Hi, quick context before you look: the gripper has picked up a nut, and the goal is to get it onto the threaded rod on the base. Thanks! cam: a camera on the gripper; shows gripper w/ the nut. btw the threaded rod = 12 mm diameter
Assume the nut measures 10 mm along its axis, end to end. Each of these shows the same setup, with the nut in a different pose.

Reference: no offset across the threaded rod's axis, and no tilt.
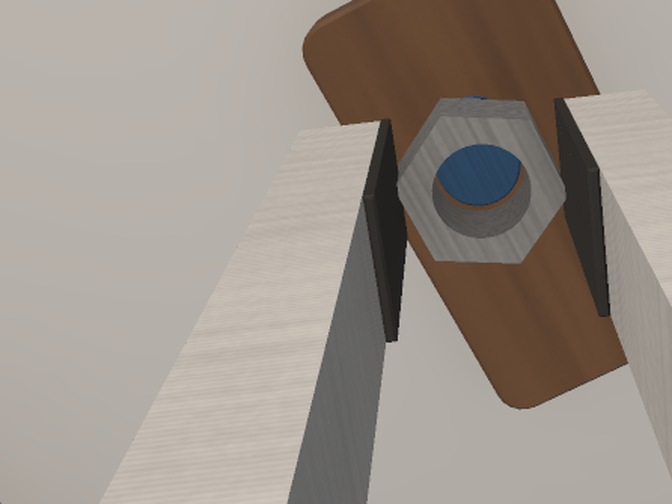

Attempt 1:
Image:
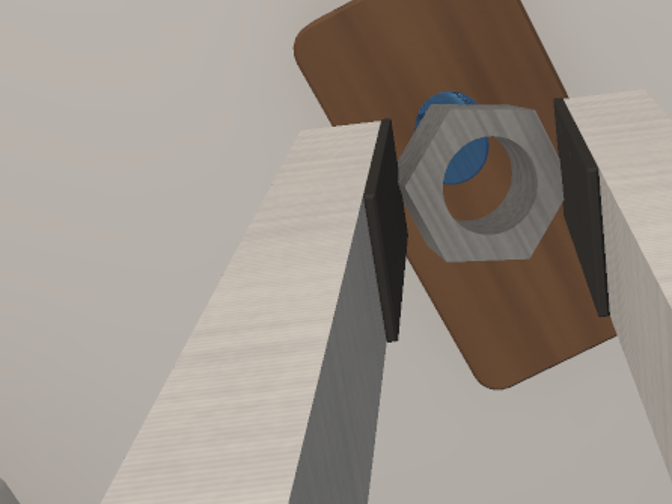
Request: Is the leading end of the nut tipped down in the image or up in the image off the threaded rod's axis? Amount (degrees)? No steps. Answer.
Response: 6 degrees down
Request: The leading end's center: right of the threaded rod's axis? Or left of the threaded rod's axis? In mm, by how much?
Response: 2 mm right
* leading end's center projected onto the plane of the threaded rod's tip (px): (466, 151)

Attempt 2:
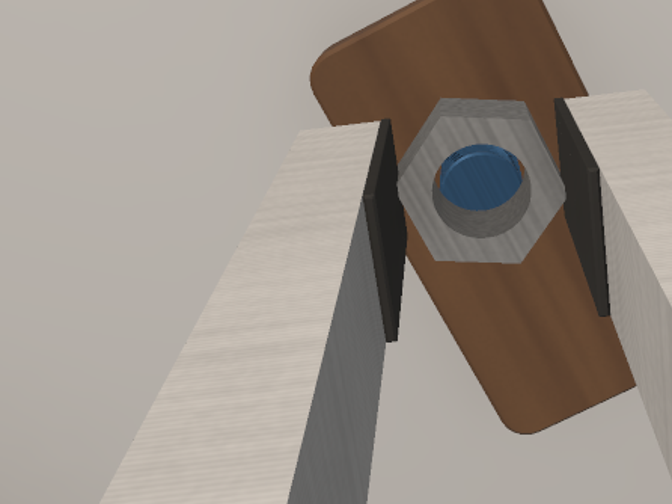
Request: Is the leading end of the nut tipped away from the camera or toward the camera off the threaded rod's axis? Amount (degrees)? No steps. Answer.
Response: 2 degrees toward
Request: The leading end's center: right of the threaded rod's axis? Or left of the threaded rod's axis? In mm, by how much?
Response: 0 mm
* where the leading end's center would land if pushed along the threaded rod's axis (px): (478, 164)
